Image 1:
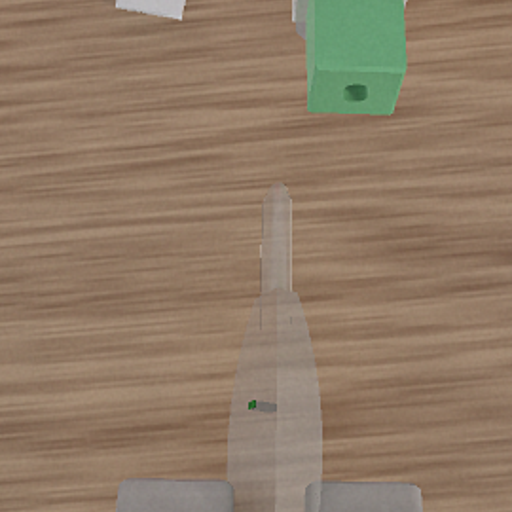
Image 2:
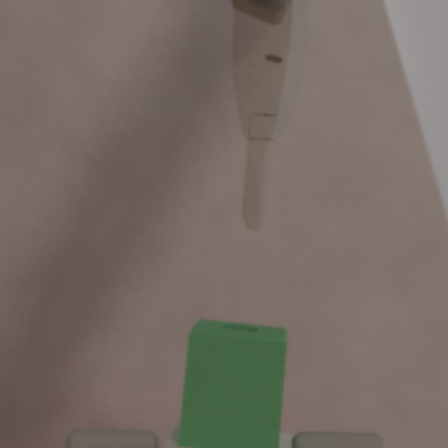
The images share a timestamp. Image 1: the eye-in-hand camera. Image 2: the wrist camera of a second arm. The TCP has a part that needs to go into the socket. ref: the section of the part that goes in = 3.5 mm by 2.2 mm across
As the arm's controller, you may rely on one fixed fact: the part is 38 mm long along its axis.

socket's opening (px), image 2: (240, 328)
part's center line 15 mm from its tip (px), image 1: (275, 340)
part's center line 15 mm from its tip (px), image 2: (264, 105)
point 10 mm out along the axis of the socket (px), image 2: (248, 236)
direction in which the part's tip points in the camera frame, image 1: [0.02, -0.85, 0.52]

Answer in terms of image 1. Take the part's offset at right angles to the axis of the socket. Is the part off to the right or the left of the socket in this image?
The left

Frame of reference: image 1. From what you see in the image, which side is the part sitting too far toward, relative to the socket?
The left
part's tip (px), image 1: (277, 186)
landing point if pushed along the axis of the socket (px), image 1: (277, 89)

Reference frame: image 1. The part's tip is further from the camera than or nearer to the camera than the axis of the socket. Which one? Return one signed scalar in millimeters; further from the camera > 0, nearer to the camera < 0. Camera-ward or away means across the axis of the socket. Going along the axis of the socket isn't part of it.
-1.0

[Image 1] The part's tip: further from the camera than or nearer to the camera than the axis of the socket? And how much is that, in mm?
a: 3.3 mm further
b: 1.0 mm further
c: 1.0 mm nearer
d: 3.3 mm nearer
c
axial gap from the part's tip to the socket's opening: 10.5 mm

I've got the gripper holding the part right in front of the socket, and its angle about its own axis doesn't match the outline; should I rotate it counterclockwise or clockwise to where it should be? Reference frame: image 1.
Rotate it 29° counterclockwise.

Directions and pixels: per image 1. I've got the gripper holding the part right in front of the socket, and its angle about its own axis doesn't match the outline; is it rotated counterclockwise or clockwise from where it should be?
It's rotated 29° clockwise from where it should be.
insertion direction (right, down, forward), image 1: [0.02, -0.85, 0.52]
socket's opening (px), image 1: (355, 93)
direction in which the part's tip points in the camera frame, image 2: [-0.09, 0.98, -0.17]
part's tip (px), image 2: (254, 229)
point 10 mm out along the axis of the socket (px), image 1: (358, 185)
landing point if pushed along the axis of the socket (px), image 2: (246, 319)
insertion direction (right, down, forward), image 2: [-0.09, 0.98, -0.16]

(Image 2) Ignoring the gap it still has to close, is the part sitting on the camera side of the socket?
No
